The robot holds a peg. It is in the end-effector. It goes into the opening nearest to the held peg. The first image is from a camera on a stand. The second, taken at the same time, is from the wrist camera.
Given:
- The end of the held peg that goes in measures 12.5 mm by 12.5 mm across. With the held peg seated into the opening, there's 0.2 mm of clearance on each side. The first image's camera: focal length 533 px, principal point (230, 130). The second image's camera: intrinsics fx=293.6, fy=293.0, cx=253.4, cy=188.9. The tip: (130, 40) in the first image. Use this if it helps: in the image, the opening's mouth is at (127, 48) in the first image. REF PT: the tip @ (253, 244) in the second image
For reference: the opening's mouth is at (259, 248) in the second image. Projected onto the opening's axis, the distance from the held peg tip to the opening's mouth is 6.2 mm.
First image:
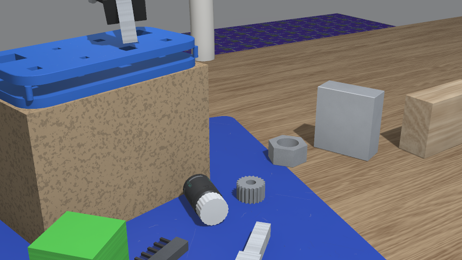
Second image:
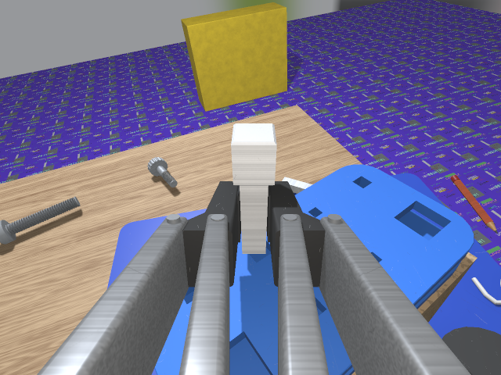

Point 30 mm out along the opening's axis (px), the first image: (125, 13)
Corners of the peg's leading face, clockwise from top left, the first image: (122, 39), (137, 37), (137, 41), (123, 43)
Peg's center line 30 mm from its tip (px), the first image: (124, 6)
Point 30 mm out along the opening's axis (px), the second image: (254, 212)
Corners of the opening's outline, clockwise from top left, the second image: (243, 247), (261, 235), (275, 249), (256, 262)
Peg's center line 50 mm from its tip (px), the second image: (253, 169)
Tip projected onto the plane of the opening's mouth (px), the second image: (254, 251)
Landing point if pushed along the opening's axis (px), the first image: (130, 47)
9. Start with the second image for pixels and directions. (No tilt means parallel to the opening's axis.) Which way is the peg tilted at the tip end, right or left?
Left
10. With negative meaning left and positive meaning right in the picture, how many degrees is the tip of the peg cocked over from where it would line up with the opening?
-5°
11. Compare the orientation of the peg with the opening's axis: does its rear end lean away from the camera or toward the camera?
Away
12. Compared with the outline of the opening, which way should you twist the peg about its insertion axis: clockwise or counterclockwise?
Twist it counterclockwise.
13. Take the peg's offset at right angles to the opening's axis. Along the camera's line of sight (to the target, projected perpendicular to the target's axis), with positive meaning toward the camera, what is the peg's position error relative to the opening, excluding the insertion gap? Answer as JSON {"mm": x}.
{"mm": 1.6}
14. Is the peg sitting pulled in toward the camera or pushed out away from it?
Pulled in toward the camera, 1.6 mm.
